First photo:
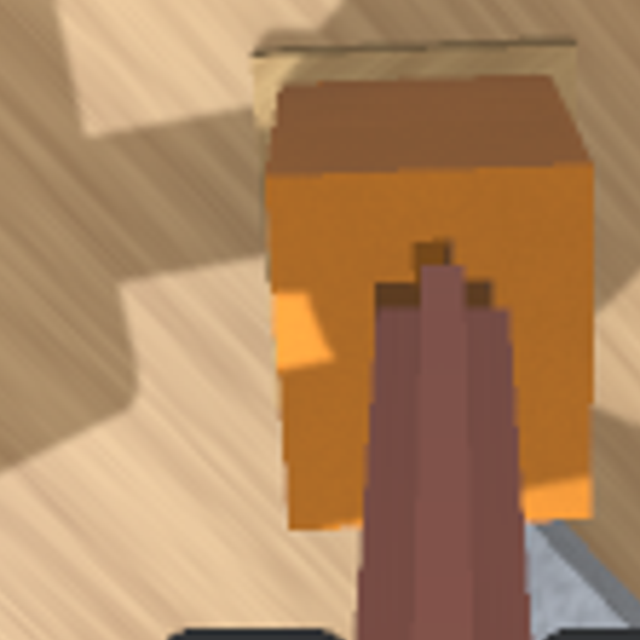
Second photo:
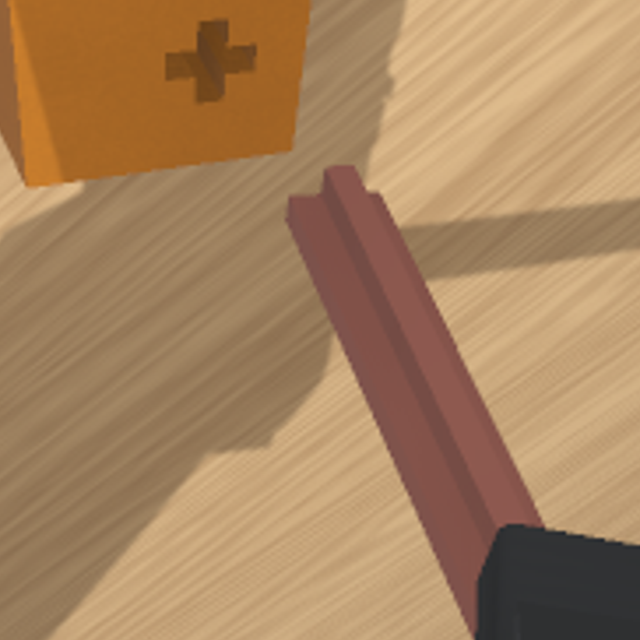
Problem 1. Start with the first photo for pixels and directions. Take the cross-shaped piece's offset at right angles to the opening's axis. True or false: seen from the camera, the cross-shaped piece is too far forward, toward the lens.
True
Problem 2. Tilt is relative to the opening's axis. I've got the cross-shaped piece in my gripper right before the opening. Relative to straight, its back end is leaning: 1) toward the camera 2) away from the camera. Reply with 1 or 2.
2
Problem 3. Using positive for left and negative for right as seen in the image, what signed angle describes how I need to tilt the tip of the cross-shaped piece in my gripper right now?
3°
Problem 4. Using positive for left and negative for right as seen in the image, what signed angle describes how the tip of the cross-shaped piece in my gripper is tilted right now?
-3°
